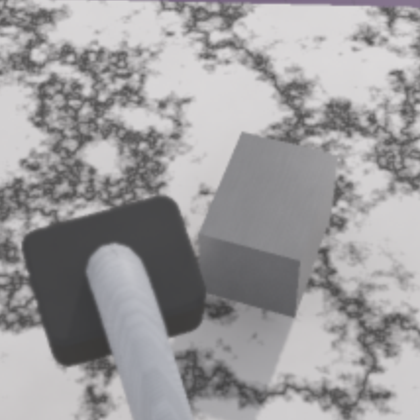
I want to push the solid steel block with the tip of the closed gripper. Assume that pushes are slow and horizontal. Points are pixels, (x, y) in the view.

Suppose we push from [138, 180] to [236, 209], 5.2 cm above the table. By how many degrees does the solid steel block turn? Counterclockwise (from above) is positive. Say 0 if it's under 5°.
30
